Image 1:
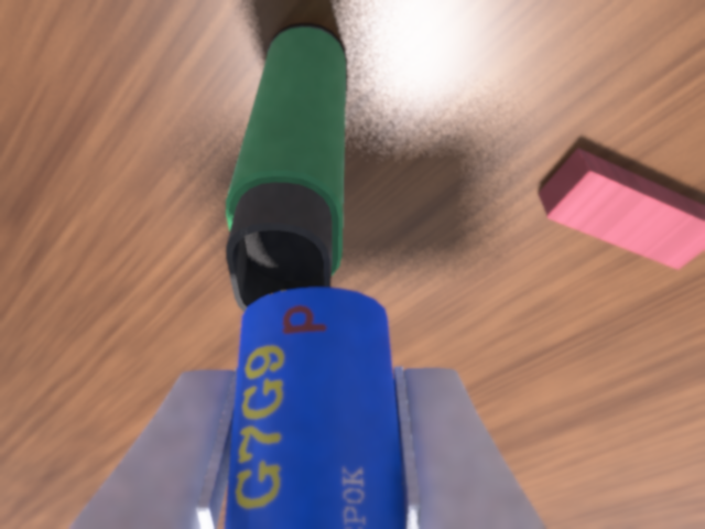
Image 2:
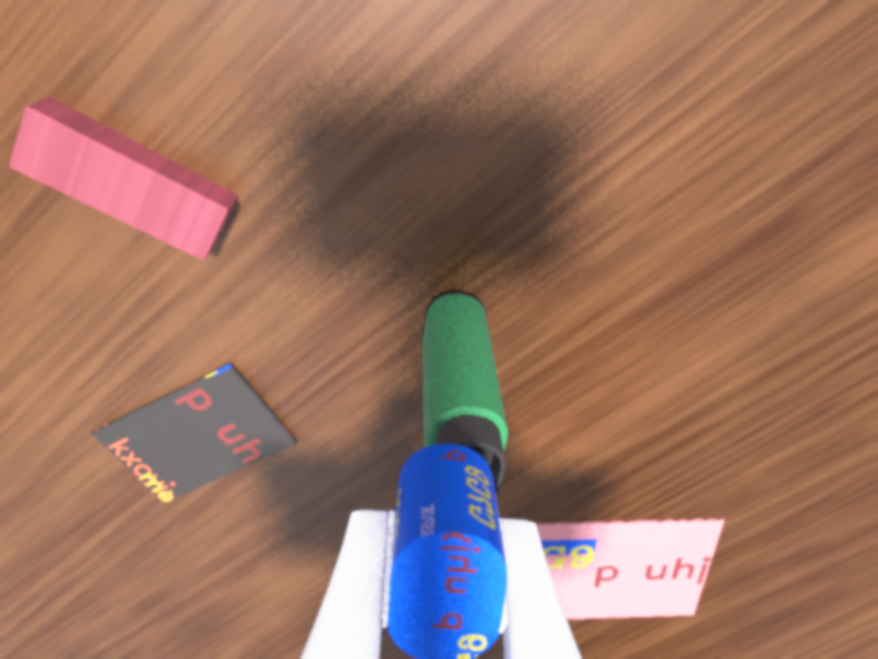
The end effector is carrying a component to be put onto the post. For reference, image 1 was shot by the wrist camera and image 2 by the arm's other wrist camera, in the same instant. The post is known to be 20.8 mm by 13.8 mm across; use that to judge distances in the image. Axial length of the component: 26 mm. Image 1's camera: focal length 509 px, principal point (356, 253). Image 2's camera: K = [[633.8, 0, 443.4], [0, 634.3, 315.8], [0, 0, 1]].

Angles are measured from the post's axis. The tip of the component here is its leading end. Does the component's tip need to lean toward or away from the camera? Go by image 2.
It needs to lean toward the camera.

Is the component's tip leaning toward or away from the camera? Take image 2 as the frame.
It's leaning away from the camera.

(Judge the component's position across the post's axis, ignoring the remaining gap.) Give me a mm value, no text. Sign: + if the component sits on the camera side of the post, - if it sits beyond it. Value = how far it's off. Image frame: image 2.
3.0

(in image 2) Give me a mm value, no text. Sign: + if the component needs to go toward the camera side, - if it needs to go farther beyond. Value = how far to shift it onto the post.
-3.0

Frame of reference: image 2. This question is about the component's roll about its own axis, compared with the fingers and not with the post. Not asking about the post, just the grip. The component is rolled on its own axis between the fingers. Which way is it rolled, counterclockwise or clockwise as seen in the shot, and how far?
Counterclockwise, 1.6°

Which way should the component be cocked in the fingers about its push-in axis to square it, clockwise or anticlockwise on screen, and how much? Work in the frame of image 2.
clockwise, 1.6°

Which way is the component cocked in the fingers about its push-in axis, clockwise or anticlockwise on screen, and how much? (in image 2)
anticlockwise, 1.6°

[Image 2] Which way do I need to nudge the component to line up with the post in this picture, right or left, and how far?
Right, 5.1 mm

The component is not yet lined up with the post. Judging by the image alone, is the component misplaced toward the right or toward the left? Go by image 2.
Toward the left

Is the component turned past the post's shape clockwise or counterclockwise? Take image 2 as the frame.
counterclockwise
